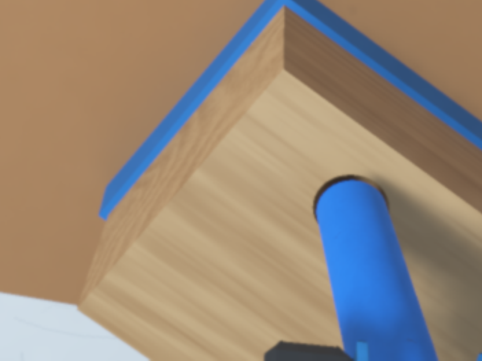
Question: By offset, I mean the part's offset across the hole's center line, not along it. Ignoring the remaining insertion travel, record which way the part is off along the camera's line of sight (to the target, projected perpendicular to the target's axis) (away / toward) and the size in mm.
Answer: Toward, 3 mm
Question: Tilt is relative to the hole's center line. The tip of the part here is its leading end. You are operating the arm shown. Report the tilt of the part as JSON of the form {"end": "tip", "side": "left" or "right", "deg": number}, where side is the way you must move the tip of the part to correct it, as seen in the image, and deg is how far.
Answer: {"end": "tip", "side": "right", "deg": 5}
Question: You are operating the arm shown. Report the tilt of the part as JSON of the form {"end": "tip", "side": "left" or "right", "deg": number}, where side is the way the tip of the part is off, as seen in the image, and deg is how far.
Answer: {"end": "tip", "side": "left", "deg": 5}
